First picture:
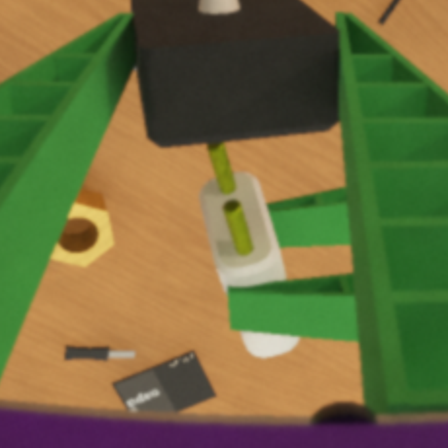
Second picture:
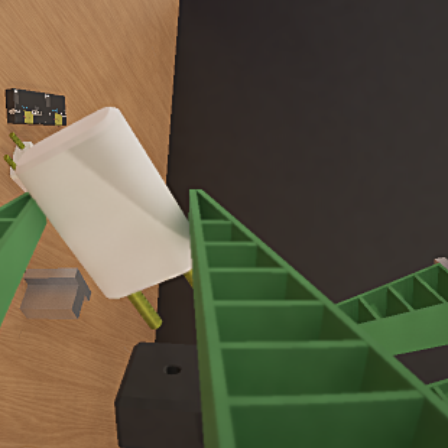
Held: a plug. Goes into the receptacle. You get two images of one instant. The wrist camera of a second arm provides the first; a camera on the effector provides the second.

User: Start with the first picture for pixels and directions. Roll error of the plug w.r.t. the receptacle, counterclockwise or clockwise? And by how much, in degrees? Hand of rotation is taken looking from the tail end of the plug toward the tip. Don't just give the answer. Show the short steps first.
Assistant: Across its tip, its midline runs from [214, 175] to [231, 171]
Matched to the receptacle, that would run from [214, 175] to [231, 171]
So it's rolled about 0°
So: 0°
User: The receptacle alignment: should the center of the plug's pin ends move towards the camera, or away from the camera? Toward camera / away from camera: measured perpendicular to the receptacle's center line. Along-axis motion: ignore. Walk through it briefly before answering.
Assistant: The first picture: tip at [223, 173], receptacle at [223, 97]
The second picture: tip at [184, 315], receptacle at [202, 371]
Let g be the gap along the axis, d the offset away from the first picture's camera, and s the offset to the right in the first picture
s ≈ -1.0 mm
In the first picture it looks 17.1 mm out along the axis: 0.95 g - 0.31 d = 17.1
In the second picture it looks -5.6 mm across the axis (right is positive): -1.0 d + 0.04 s = -5.6
Solving: g = 19.8 mm, d = 5.6 mm
So: Towards
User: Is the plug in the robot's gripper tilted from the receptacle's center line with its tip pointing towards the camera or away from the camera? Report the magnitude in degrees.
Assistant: 28° towards
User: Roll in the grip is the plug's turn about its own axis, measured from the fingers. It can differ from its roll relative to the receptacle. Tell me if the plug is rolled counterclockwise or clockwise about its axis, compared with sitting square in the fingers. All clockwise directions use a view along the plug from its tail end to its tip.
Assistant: Clockwise
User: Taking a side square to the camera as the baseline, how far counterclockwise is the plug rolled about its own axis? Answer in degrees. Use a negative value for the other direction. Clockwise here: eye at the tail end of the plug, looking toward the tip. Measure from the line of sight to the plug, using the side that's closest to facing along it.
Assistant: 1
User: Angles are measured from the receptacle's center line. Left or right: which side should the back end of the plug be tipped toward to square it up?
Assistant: Left
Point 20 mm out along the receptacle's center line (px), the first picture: [228, 183]
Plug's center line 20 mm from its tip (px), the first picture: [237, 223]
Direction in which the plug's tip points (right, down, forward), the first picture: [-0.12, -0.71, -0.69]
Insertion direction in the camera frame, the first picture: [-0.02, -0.96, -0.27]
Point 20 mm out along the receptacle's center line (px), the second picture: [202, 316]
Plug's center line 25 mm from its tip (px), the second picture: [142, 254]
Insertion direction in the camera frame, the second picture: [0.02, 0.93, 0.36]
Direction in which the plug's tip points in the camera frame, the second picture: [0.48, 0.75, 0.45]
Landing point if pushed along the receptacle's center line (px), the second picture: [184, 369]
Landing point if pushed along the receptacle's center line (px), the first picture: [218, 90]
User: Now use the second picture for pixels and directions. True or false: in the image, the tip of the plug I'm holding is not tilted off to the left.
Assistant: True
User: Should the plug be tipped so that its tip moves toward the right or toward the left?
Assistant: Its tip should move toward the left.
